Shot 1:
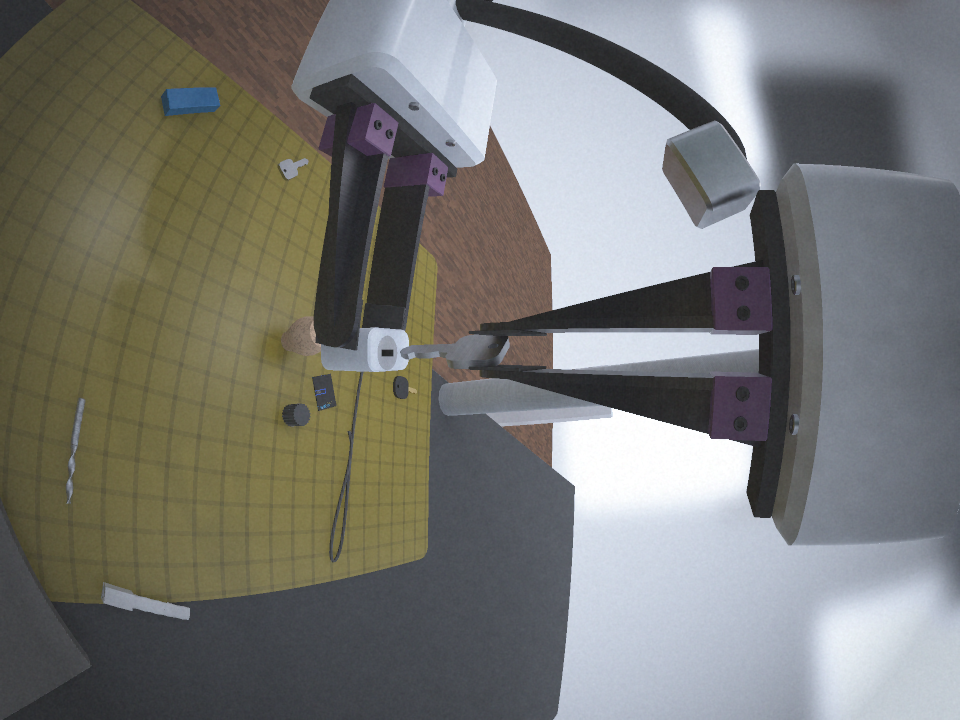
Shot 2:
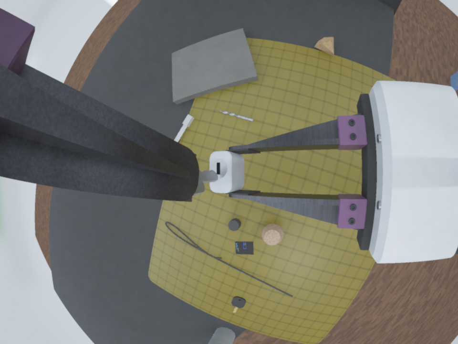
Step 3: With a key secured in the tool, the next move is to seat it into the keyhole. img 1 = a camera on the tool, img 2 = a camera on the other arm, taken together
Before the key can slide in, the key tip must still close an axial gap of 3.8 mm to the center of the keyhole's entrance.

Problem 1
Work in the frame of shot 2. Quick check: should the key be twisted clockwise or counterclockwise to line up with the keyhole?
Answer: clockwise
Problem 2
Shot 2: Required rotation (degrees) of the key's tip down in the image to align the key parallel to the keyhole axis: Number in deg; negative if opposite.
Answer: -0.2
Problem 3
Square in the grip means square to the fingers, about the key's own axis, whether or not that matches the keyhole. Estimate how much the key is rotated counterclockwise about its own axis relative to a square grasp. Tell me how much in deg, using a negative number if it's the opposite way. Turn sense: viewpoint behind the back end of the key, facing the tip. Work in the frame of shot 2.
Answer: 28.3
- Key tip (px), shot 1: (401, 352)
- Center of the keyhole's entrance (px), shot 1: (387, 352)
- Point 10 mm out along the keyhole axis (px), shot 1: (408, 353)
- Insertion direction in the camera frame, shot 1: [-0.93, -0.01, 0.37]
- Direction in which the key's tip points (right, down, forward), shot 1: [-0.93, 0.01, 0.37]
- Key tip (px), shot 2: (215, 175)
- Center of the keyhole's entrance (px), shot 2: (218, 168)
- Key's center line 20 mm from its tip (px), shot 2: (200, 175)
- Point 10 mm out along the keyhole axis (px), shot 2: (211, 168)
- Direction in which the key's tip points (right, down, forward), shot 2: [0.38, 0.00, 0.93]
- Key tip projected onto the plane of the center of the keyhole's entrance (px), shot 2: (218, 175)
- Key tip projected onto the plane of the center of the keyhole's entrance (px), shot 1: (394, 352)
